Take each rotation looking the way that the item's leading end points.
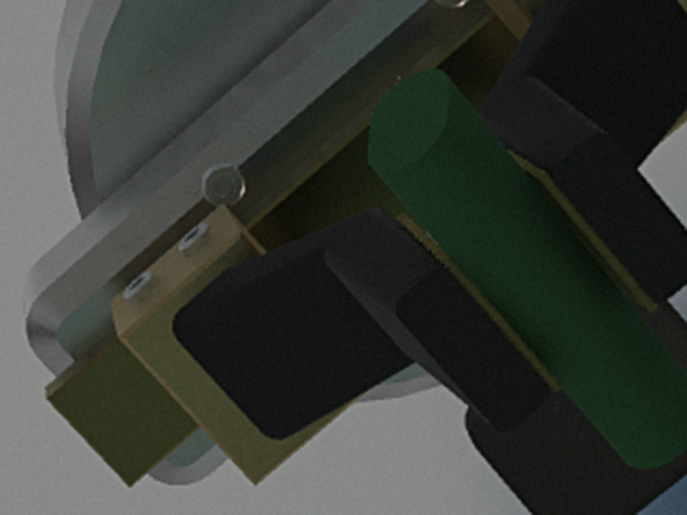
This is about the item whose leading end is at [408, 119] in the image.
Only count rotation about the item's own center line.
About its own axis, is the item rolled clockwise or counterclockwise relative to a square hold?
counterclockwise
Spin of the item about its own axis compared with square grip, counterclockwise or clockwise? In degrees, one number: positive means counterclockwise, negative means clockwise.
30
